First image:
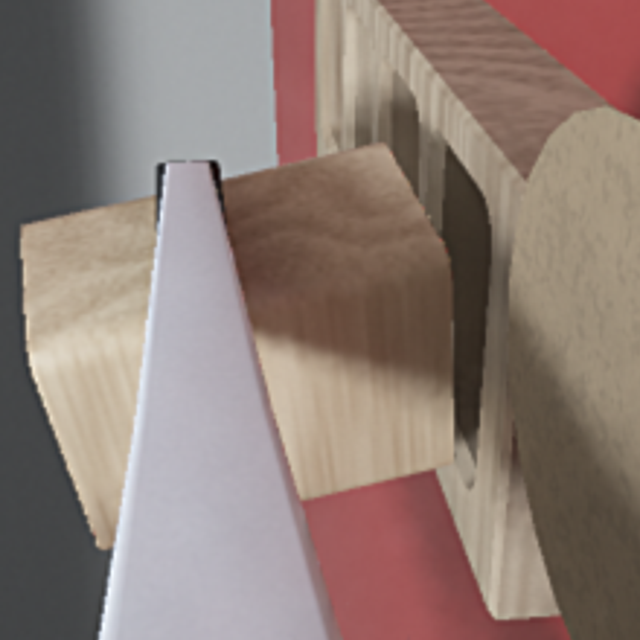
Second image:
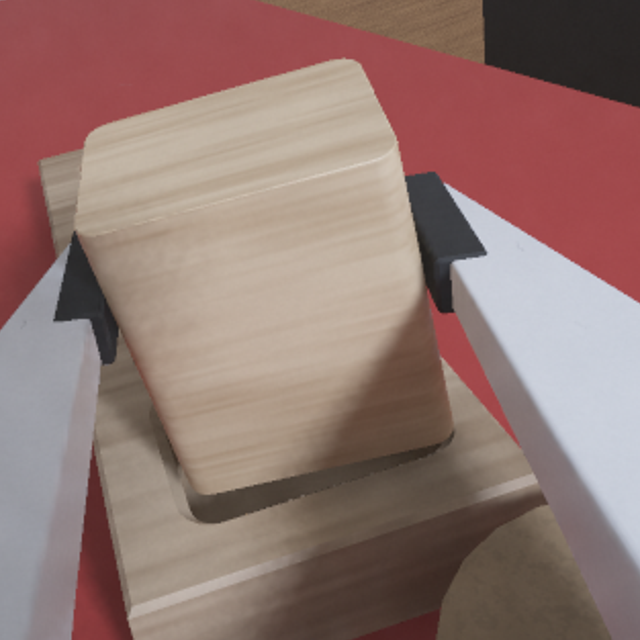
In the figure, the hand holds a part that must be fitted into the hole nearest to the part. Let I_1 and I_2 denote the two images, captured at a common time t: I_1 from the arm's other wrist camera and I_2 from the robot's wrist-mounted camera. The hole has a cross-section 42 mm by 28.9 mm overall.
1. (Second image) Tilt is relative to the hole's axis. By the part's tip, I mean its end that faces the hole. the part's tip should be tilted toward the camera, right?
yes

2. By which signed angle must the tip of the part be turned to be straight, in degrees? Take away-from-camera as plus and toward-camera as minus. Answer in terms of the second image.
-7°

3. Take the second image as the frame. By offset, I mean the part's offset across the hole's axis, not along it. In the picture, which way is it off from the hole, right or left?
right

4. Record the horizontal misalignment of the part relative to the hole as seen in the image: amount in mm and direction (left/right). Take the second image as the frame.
2.8 mm right

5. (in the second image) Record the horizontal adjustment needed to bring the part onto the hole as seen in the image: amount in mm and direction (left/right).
2.8 mm left

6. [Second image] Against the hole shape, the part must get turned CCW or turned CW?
CCW

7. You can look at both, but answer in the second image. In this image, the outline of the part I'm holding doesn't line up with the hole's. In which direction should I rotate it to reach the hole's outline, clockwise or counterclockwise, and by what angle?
Counterclockwise, 13°.

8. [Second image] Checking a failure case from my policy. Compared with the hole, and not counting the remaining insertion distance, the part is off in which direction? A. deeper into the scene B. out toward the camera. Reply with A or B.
B

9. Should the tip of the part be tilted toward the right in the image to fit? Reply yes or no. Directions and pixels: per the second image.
no
